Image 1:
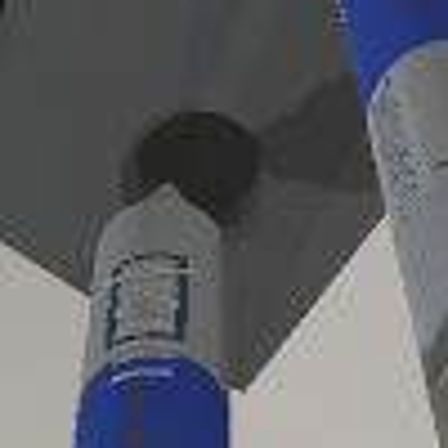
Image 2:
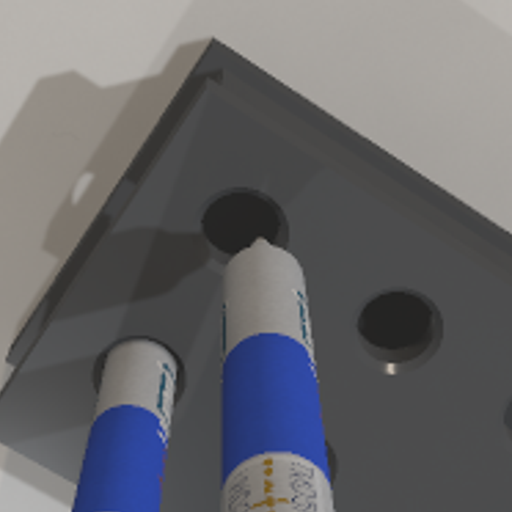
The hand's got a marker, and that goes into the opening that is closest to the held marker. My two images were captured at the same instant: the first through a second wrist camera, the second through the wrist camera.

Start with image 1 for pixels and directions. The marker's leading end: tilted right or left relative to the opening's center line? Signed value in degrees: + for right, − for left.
1
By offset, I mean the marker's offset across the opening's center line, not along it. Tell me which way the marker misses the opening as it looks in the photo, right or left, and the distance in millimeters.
Left, 3 millimeters
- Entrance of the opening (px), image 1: (199, 178)
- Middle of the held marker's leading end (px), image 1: (167, 188)
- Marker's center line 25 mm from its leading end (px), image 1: (160, 299)
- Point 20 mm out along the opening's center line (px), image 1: (203, 262)
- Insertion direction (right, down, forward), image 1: [0.02, -0.43, 0.90]
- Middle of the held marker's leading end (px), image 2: (260, 241)
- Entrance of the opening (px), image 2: (240, 233)
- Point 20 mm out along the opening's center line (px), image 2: (238, 284)
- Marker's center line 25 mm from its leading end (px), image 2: (264, 306)
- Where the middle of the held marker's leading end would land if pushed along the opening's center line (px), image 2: (260, 234)
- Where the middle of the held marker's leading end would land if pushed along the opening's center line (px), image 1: (166, 176)
